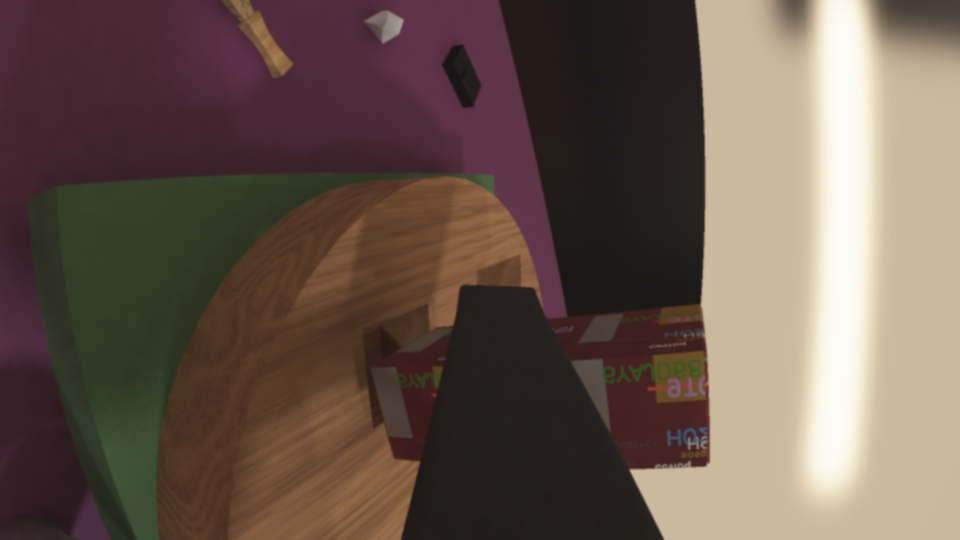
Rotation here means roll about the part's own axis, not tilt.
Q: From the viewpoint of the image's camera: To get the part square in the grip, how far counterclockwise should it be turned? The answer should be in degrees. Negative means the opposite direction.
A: +5.9
